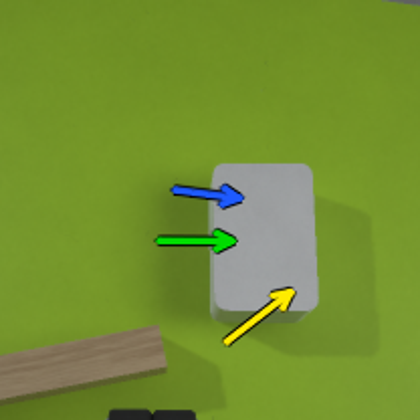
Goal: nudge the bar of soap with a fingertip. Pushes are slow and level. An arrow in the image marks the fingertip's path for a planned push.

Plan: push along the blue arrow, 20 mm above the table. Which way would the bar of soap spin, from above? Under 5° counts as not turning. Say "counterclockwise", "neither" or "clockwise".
clockwise
